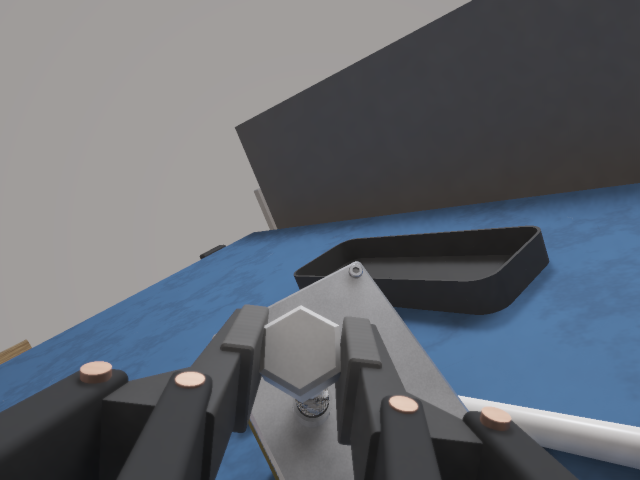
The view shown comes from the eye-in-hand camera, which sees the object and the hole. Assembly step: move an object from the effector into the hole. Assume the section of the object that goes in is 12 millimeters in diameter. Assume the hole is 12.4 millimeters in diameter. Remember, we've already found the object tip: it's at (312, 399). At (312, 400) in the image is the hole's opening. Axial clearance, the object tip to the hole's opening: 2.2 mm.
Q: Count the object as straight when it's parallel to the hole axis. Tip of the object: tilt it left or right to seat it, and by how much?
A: Left by 4°
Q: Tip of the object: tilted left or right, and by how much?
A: Right by 4°
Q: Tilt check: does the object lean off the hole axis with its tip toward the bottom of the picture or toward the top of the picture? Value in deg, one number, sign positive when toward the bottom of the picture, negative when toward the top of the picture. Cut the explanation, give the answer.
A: -3
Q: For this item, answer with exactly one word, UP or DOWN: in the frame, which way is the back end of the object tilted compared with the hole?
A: DOWN
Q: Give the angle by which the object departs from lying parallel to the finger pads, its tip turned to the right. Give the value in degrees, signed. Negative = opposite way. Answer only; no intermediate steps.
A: 5
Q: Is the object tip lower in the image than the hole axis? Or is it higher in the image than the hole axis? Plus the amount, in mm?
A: lower, 0.1 mm
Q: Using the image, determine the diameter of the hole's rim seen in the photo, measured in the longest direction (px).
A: 34 px
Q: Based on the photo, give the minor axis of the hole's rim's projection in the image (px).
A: 33 px
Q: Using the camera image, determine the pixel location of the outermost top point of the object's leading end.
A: (312, 383)
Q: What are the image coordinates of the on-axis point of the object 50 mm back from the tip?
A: (305, 367)
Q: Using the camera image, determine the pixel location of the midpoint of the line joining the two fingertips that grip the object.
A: (302, 346)
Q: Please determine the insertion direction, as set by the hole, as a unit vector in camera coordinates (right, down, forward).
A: [-0.04, 0.53, 0.85]
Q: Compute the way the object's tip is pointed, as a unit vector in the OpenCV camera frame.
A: [0.03, 0.48, 0.88]
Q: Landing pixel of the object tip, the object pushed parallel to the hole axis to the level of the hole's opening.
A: (312, 400)
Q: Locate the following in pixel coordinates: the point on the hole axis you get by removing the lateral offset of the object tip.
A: (312, 399)
